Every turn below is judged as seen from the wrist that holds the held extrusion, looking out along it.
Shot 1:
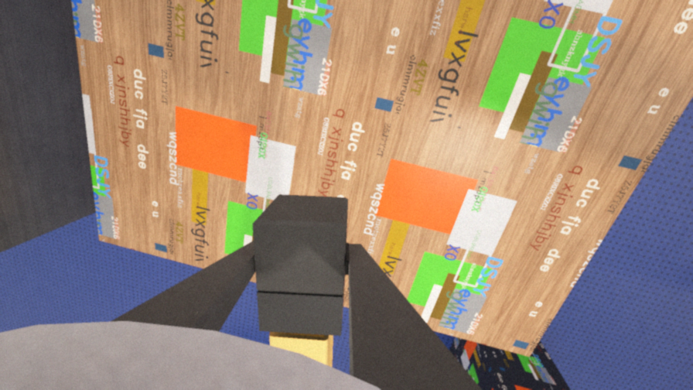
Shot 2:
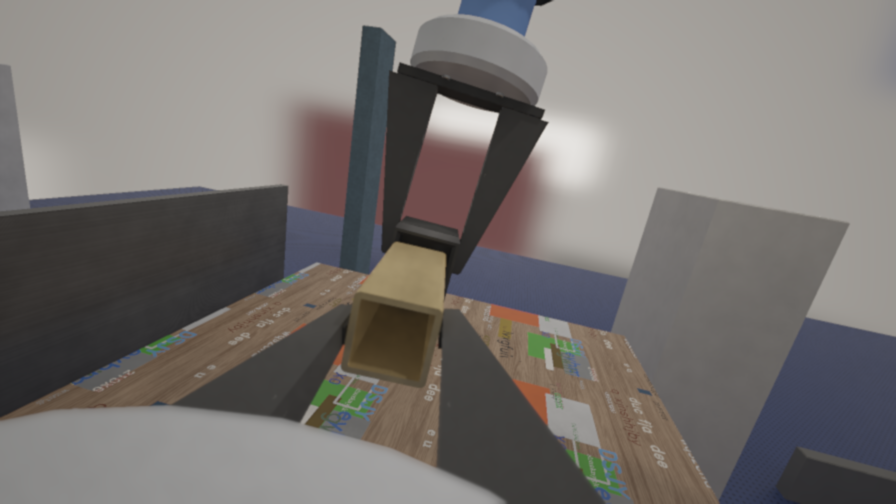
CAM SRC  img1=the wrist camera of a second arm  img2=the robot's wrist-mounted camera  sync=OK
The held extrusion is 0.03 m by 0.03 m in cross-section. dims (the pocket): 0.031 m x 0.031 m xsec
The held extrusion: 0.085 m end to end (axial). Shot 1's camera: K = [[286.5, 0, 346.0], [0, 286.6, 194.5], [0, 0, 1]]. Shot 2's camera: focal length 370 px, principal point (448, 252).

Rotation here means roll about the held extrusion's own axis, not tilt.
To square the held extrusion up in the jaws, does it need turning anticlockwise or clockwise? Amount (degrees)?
11.0° anticlockwise
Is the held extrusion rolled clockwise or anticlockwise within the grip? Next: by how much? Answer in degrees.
11.0° clockwise
